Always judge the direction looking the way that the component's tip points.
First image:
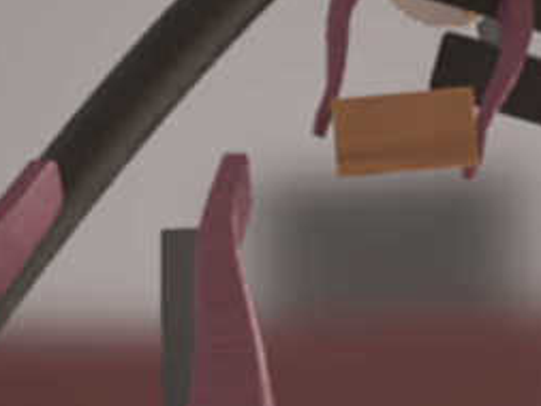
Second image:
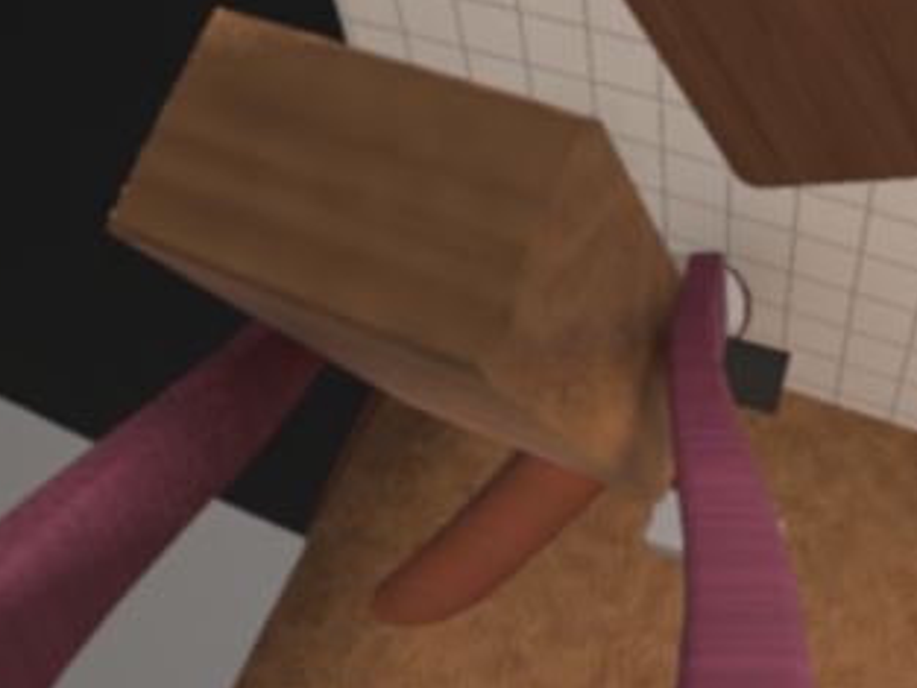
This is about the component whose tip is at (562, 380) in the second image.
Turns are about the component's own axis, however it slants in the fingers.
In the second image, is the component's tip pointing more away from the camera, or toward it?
away

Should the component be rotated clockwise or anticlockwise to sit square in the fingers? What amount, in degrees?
anticlockwise, 21°

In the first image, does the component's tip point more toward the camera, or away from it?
toward

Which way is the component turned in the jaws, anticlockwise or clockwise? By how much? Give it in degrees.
clockwise, 21°
